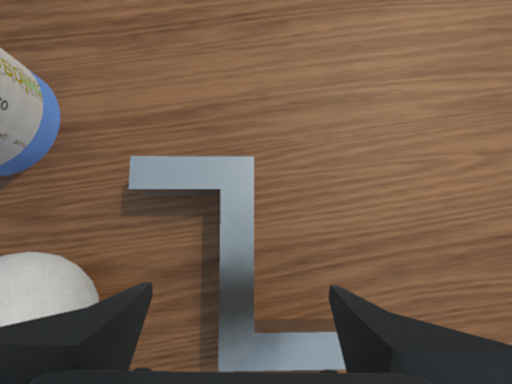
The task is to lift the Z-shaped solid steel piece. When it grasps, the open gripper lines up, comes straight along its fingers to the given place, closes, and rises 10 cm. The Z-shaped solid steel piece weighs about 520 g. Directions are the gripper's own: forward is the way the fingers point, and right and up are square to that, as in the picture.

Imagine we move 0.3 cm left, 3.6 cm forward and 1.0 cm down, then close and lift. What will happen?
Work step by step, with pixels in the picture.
Open fingertips: (170, 262) and (301, 265)
Their height above the table: 2.0 cm
Way in: clear.
The fingers overlap it by 0.5 cm from their tips.
Width at the pads: 1.5 cm
Once gripped, the pads press on it head-on.
Weight: about 520 g
Center of mass: (237, 257)
The pads can hold that.
Answer: It's held firmly, and lifts cleanly.

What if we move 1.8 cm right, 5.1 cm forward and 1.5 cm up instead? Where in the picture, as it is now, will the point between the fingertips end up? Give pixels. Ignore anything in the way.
(280, 203)

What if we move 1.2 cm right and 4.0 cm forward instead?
(269, 240)
